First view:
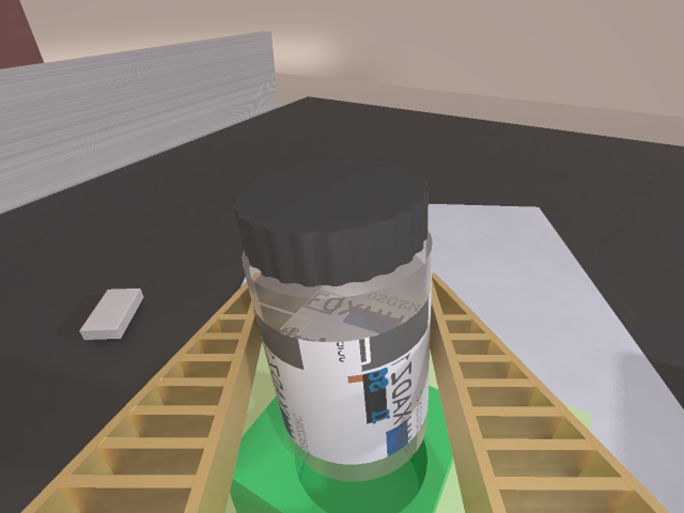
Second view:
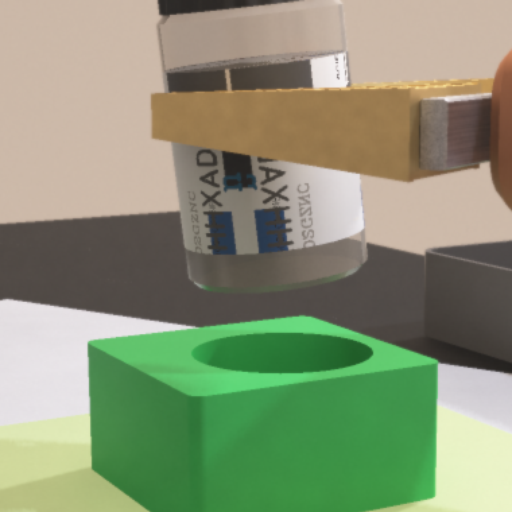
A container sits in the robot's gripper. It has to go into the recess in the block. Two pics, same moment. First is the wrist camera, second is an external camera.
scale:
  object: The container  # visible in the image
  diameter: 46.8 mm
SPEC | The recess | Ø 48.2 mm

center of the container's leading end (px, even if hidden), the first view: [356, 415]
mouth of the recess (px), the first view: [360, 449]
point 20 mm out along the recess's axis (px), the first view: [361, 416]
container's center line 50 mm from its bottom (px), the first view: [342, 294]
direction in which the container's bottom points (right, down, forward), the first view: [0.09, 0.86, 0.51]
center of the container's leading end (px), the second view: [278, 273]
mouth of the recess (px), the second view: [282, 351]
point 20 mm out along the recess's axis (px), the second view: [282, 277]
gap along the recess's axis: 21.4 mm
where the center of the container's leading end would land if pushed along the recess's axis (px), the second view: [279, 353]
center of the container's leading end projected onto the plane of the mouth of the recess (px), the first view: [355, 449]
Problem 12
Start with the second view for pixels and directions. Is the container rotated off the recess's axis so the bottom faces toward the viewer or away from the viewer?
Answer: away
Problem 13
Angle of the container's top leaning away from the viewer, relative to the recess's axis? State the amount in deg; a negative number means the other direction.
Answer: -2
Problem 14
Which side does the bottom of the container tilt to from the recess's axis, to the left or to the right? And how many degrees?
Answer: right, 6 degrees
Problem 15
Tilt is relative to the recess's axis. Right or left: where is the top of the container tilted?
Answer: left
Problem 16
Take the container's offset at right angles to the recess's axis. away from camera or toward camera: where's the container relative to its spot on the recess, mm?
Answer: toward camera, 1.9 mm
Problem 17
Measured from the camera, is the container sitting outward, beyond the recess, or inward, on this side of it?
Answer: Inward
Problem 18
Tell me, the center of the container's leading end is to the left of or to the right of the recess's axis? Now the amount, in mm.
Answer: left, 0.8 mm
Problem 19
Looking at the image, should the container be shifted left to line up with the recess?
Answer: No
